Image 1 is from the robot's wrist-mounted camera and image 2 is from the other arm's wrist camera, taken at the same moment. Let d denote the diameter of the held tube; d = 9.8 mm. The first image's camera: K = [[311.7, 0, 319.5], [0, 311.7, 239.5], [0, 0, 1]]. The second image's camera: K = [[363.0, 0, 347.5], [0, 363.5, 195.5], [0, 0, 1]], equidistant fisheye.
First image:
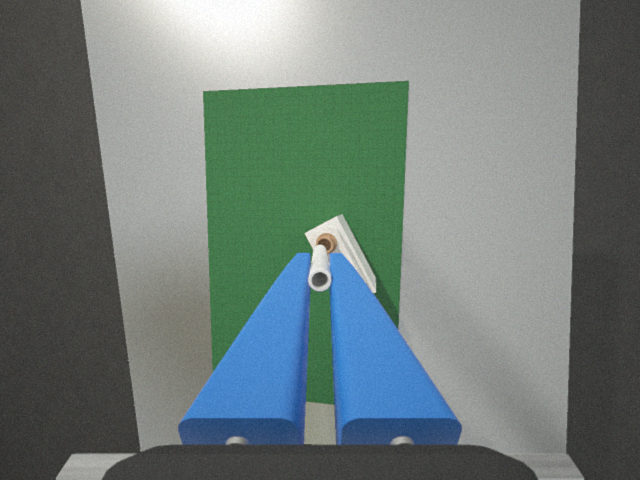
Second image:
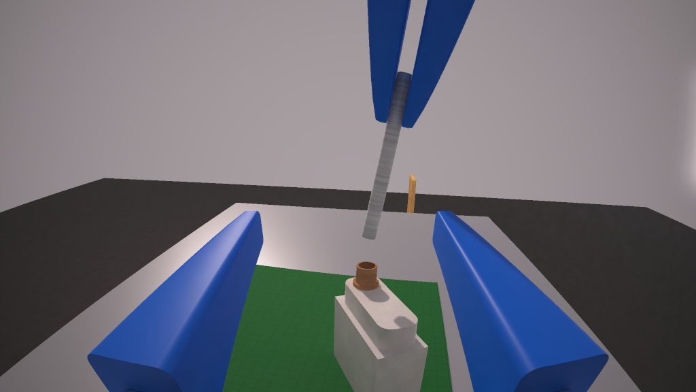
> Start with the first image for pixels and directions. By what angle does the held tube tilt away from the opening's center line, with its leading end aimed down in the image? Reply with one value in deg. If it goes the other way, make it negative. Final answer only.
3
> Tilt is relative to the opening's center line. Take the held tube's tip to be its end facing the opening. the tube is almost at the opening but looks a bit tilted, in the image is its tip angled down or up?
its tip is angled down.
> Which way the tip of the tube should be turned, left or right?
It should be turned to the right.
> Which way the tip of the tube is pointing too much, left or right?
It points too much to the left.
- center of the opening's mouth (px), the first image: (324, 245)
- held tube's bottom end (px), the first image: (320, 251)
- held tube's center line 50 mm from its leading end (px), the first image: (320, 259)
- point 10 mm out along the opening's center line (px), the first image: (322, 247)
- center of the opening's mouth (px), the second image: (367, 265)
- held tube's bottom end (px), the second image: (368, 236)
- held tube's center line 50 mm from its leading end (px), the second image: (384, 165)
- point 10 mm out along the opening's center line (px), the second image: (367, 252)
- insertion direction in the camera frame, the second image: [-0.04, 0.97, 0.23]
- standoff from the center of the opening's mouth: 22 mm
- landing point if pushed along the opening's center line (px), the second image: (366, 266)
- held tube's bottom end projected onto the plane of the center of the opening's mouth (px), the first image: (324, 247)
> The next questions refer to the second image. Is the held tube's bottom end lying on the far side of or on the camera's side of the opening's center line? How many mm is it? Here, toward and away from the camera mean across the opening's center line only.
camera's side, 1 mm
